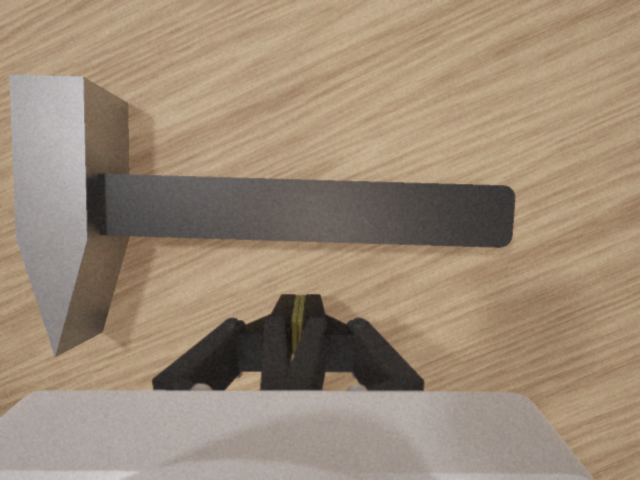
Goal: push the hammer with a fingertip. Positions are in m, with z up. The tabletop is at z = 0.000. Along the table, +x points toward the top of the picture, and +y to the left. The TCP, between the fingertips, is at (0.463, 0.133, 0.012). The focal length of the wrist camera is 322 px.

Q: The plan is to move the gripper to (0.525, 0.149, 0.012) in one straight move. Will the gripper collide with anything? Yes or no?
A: Yes

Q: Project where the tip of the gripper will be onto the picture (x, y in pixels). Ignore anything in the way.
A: (261, 163)

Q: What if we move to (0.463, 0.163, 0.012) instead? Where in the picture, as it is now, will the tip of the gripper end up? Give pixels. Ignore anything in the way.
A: (231, 309)

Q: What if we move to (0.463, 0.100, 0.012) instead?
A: (376, 310)
